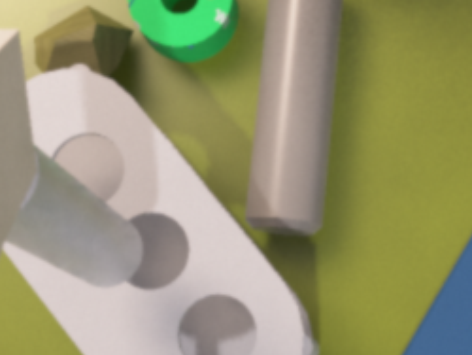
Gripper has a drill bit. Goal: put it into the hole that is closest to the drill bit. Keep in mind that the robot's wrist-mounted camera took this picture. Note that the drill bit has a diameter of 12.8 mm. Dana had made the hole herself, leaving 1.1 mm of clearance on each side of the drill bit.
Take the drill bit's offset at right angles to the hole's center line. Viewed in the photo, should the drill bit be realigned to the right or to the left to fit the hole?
Right

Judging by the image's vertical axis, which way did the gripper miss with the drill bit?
Down

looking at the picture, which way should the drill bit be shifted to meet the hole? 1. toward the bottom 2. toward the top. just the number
2

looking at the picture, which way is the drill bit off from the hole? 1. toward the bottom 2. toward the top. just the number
1

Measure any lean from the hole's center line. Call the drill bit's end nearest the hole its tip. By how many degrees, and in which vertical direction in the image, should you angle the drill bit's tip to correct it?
3.6° up

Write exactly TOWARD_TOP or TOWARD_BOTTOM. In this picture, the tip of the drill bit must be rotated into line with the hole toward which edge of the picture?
TOWARD_TOP

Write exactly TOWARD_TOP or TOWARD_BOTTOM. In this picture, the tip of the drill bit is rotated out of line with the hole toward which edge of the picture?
TOWARD_BOTTOM
